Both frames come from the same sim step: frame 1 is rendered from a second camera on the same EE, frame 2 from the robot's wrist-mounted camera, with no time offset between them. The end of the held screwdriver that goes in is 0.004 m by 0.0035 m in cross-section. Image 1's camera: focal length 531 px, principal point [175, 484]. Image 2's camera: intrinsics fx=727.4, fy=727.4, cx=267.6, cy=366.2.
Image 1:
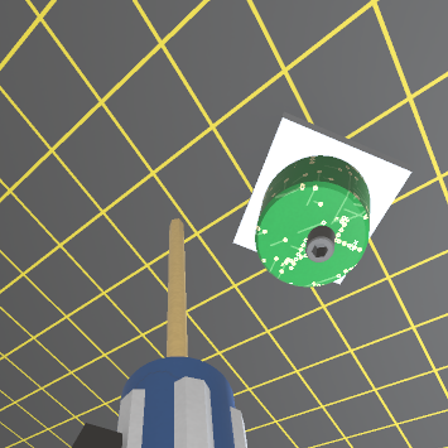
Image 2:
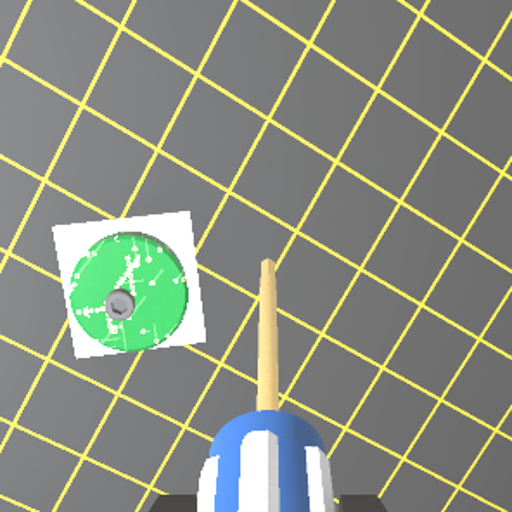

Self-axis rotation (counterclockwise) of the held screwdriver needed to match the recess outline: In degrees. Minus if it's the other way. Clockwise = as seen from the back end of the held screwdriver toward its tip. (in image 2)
4.8
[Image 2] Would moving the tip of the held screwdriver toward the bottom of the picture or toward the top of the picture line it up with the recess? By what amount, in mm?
Down, 11 mm
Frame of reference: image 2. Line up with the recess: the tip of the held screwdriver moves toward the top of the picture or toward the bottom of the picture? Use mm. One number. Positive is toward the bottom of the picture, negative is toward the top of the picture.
11
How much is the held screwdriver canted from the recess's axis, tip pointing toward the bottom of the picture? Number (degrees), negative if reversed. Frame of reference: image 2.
-14.8
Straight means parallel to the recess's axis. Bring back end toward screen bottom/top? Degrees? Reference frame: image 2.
Toward screen top, 14.8°
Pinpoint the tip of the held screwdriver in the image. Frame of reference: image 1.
[176, 225]
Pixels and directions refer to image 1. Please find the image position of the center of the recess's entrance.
[319, 250]
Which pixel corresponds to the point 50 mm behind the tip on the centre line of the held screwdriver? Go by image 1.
[176, 312]
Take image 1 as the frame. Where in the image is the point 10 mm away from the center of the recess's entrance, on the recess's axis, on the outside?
[317, 272]
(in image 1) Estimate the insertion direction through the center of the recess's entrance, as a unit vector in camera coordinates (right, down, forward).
[0.22, -0.81, 0.54]
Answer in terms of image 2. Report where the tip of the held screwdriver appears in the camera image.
[268, 265]
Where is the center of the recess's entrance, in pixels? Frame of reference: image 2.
[119, 306]
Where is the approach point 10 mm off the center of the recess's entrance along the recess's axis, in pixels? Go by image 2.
[116, 313]
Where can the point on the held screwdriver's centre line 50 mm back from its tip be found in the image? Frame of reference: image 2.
[268, 359]
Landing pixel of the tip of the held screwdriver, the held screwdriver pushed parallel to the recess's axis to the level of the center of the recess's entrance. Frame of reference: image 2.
[266, 263]
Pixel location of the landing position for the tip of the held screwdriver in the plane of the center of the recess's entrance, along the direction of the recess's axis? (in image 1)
[178, 219]
